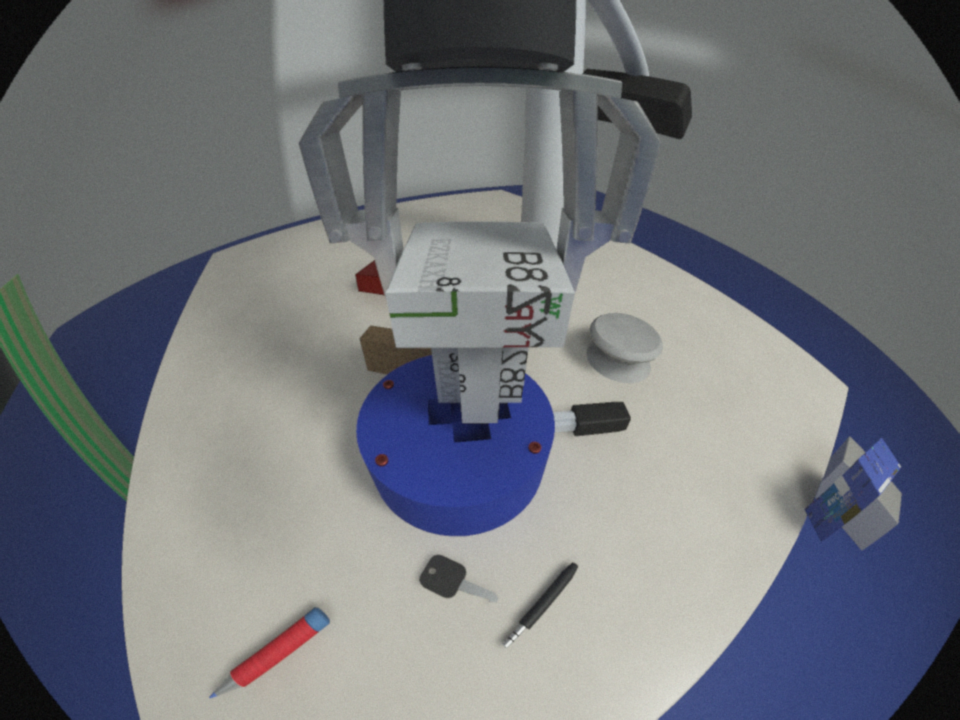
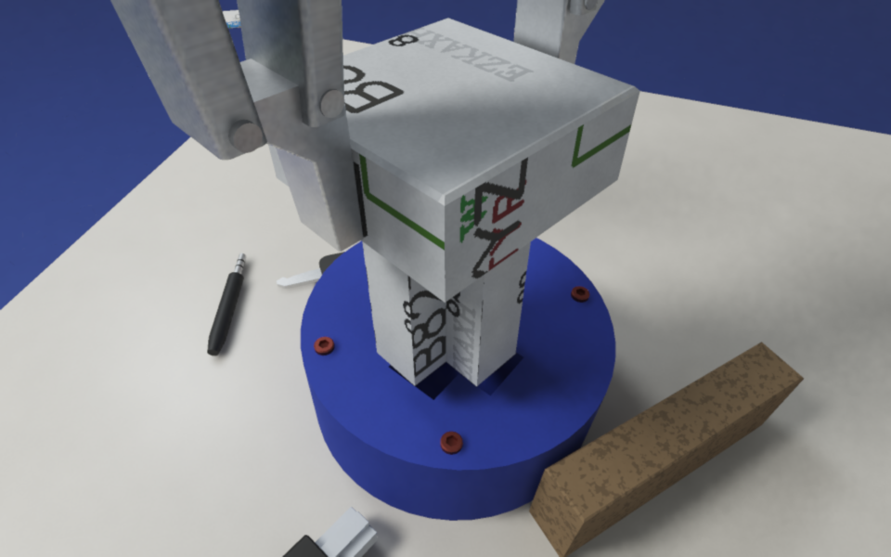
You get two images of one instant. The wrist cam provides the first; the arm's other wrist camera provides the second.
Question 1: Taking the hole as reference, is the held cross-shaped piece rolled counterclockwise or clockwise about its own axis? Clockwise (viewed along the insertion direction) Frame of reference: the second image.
clockwise
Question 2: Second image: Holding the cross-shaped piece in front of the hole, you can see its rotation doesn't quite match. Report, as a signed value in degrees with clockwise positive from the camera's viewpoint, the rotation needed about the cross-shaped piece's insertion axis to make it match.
-7 degrees
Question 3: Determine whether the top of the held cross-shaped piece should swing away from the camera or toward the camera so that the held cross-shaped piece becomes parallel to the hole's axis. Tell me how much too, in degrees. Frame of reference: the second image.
toward, 3 degrees
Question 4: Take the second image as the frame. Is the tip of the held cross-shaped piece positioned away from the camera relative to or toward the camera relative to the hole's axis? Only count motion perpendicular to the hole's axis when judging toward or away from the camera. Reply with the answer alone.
toward
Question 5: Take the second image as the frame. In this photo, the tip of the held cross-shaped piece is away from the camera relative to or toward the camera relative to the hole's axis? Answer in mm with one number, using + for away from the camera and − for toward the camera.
-6
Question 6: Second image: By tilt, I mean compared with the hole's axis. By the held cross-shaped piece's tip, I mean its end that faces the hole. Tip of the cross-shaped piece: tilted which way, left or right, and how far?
2° to the right
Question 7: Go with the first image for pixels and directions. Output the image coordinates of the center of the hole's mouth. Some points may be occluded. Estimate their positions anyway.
[468, 408]
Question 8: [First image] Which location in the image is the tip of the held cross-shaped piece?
[479, 390]
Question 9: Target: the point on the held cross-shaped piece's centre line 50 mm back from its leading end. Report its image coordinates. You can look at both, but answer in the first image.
[479, 311]
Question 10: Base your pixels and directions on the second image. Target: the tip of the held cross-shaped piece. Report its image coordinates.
[446, 330]
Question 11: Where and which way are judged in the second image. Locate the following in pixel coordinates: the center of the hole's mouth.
[453, 340]
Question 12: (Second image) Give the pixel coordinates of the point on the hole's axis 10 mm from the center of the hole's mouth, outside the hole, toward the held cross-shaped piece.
[455, 321]
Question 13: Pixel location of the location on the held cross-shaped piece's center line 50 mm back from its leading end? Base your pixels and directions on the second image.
[446, 199]
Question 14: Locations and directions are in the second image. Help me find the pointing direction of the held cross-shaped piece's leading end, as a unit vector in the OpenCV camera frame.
[0.00, 0.72, 0.69]
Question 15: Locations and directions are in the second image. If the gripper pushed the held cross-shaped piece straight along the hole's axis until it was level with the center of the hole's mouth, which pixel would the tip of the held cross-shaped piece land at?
[444, 353]
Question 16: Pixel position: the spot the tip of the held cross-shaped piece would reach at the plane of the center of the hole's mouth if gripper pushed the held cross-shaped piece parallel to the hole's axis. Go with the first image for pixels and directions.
[479, 406]
